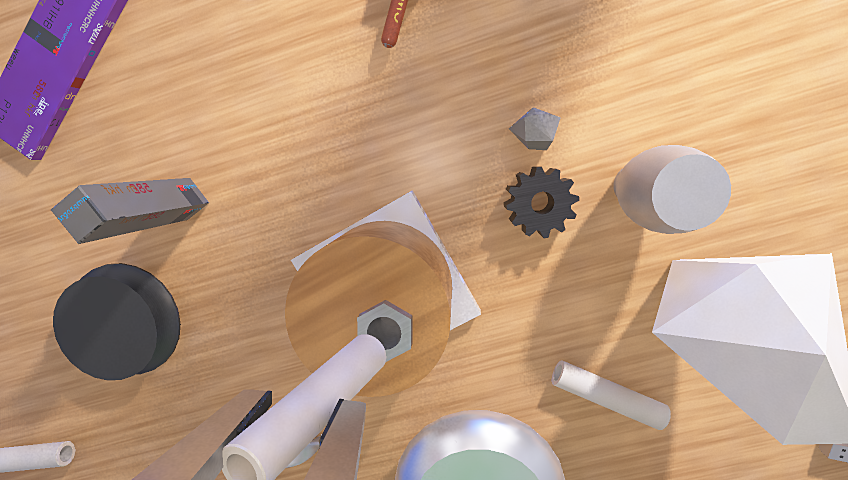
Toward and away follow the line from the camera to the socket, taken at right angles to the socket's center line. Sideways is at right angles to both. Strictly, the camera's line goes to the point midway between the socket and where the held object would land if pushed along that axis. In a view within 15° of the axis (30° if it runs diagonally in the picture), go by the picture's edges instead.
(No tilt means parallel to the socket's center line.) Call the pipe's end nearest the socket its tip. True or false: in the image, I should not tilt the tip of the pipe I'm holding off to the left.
False
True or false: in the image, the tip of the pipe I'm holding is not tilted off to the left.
True
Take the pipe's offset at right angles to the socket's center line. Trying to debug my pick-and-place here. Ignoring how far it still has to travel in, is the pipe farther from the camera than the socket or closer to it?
Closer
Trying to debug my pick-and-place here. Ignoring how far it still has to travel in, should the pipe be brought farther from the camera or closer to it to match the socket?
Farther
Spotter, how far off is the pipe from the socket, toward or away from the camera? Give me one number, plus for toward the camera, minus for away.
+3.3 mm
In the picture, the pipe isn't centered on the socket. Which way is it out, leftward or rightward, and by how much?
Leftward, 2.2 mm
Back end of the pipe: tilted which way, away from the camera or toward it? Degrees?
Away from the camera, 13°
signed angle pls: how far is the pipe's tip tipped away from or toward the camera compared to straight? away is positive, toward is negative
-13°
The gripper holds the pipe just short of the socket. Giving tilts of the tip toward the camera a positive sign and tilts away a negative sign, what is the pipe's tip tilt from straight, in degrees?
+13°
